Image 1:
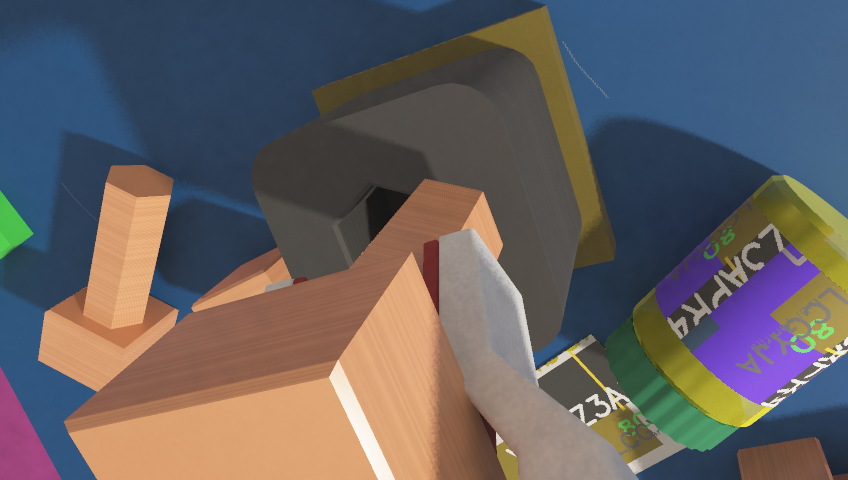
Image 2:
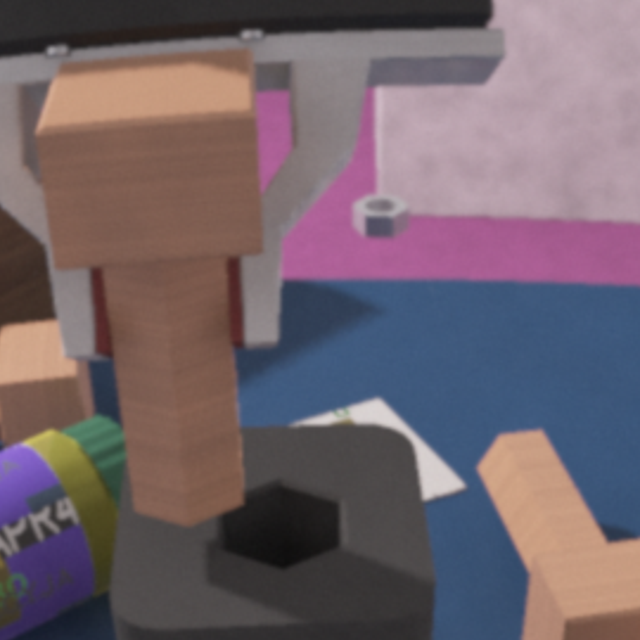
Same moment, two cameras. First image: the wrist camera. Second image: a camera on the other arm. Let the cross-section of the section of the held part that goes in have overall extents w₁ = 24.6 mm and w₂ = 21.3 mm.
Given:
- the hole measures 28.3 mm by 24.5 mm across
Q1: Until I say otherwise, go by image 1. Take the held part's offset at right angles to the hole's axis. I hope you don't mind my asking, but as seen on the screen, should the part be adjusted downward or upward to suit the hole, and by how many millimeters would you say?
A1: Downward, 8.6 mm

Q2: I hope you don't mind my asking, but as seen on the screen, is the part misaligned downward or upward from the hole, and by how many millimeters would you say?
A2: Upward, 8.6 mm

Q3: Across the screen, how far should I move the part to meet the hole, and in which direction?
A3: 16.0 mm to the left
